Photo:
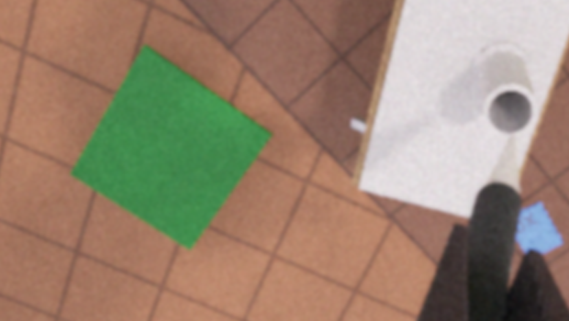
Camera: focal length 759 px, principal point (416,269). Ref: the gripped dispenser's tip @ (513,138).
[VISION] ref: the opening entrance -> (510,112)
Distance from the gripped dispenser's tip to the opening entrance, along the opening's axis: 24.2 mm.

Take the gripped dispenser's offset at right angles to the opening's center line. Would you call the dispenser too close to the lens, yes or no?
Yes

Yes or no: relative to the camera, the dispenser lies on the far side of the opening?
No

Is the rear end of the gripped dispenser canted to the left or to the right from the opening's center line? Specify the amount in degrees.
8° left
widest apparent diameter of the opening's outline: 46 px
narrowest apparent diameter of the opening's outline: 43 px
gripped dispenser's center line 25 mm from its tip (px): (503,179)
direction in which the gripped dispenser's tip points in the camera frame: [0.19, -0.51, 0.84]
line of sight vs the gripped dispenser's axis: 21°
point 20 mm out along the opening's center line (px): (515,137)
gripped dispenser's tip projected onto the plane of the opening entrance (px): (507,106)
